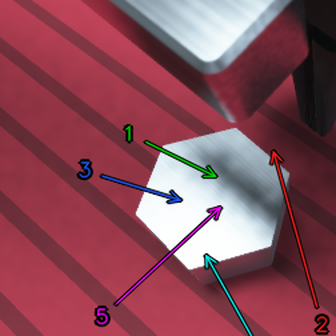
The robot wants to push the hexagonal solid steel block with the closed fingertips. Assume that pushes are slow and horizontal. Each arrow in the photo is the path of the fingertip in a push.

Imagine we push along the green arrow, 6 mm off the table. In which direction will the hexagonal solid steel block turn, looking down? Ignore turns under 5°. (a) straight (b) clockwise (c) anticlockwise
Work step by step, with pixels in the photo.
The push goes from (145, 141) to (215, 176).
In the photo, it goes mostly right.
The center of mass is at (218, 207). Projected to the push's height, it's at (221, 214).
The push's line passes above the center of mass.
Pushing right, above the center of mass, turns it clockwise.
Answer: b
